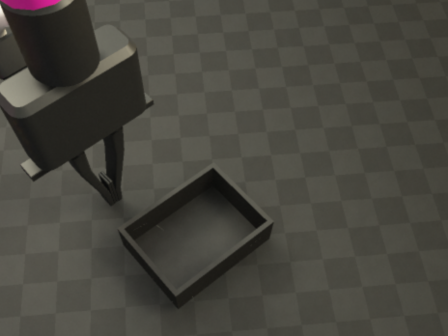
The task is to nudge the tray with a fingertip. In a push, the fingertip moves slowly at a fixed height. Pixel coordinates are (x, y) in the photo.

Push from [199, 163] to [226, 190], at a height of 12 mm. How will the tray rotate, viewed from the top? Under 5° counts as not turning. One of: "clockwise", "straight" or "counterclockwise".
clockwise
